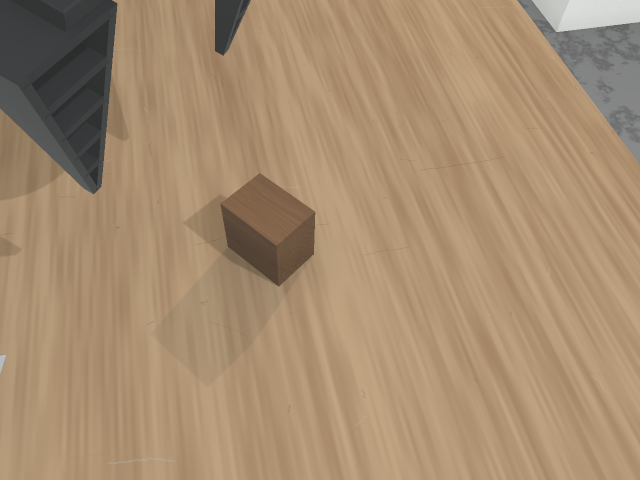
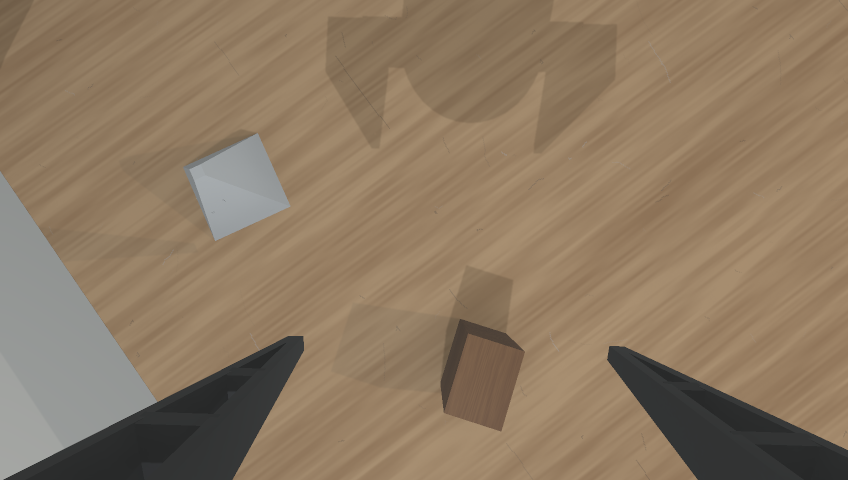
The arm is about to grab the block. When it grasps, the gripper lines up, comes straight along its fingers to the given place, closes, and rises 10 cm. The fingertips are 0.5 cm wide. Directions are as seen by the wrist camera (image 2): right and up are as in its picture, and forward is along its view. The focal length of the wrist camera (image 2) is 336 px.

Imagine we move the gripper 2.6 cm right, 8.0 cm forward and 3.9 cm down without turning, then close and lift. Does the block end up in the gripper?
Yes

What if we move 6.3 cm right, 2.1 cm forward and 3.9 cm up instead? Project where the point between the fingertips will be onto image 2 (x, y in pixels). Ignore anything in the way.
(623, 221)

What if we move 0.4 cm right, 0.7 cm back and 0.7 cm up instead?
(472, 330)

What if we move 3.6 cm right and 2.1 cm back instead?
(618, 377)

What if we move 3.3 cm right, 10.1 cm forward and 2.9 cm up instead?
(494, 244)

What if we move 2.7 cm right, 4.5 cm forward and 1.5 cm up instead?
(507, 279)

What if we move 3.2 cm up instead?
(455, 242)

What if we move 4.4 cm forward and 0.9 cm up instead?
(445, 294)

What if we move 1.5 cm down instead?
(455, 398)
